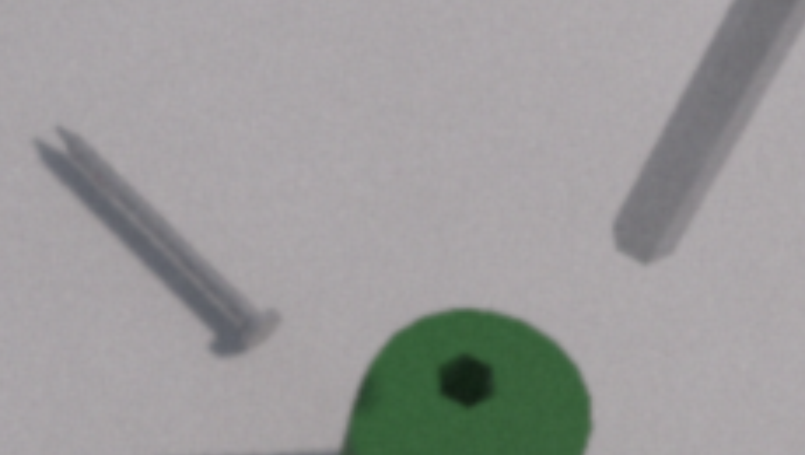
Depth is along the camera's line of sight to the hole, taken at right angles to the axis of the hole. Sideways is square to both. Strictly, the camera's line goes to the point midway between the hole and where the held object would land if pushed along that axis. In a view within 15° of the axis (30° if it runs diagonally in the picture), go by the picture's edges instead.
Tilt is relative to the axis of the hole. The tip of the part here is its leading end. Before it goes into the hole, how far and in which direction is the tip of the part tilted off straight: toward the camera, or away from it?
9° toward the camera

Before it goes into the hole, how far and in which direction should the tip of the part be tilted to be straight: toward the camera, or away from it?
9° away from the camera

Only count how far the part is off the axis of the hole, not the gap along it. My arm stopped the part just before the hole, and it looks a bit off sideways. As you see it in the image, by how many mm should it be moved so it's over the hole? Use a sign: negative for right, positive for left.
+9.7 mm

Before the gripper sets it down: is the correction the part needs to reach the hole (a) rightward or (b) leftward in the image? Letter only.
b

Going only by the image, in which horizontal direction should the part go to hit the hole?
Leftward

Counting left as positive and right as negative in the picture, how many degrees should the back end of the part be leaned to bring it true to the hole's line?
4°

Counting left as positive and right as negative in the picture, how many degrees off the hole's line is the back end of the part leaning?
-4°

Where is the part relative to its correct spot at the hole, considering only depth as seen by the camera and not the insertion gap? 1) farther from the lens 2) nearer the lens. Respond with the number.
1

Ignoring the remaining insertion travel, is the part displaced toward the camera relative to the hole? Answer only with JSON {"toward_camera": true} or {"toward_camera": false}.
{"toward_camera": false}

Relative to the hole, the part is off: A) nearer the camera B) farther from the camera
B
